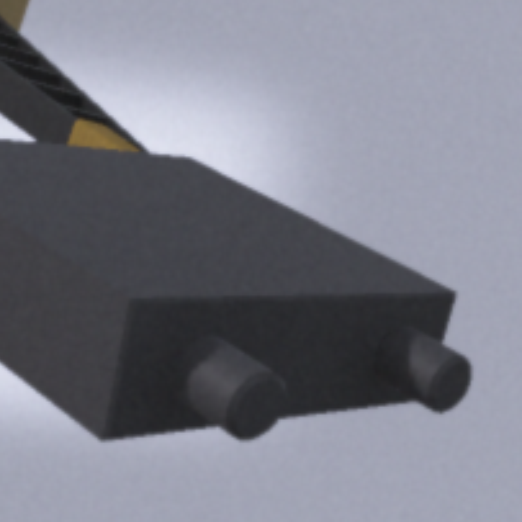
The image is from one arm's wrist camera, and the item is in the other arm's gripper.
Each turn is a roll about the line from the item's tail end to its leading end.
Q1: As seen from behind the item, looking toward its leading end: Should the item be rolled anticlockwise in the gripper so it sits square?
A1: Yes

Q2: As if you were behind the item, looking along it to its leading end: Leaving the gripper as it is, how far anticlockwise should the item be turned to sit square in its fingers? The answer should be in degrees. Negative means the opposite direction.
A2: +7

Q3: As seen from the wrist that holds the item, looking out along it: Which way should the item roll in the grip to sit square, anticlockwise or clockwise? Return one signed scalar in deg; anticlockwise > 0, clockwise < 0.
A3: +7
